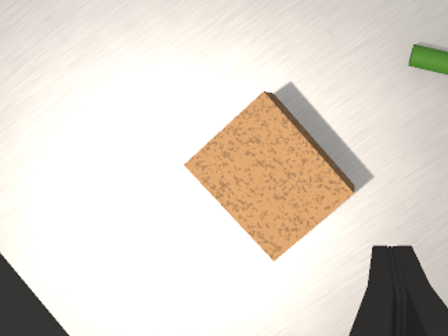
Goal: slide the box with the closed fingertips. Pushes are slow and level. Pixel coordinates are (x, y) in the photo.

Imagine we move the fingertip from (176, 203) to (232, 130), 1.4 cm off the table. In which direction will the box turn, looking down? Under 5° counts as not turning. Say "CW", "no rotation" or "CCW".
CW
